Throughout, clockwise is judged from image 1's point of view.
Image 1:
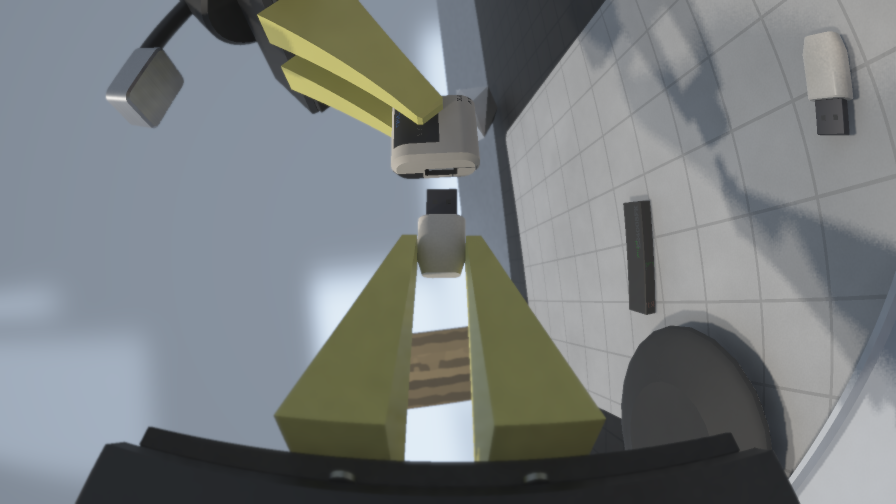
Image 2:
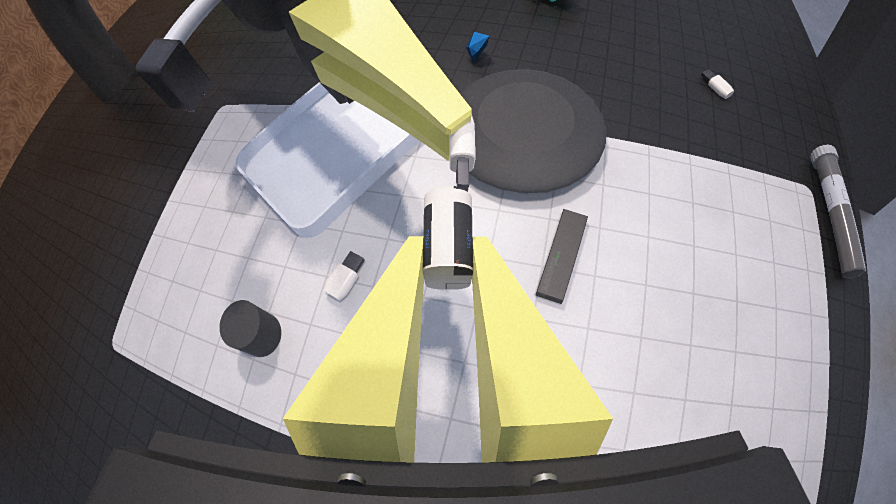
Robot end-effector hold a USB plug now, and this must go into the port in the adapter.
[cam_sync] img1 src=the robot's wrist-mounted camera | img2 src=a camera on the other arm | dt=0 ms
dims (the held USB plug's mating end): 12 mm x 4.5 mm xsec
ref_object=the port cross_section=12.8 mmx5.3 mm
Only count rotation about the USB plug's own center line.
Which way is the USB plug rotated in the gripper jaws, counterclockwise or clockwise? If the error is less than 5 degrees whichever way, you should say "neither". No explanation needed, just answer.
neither
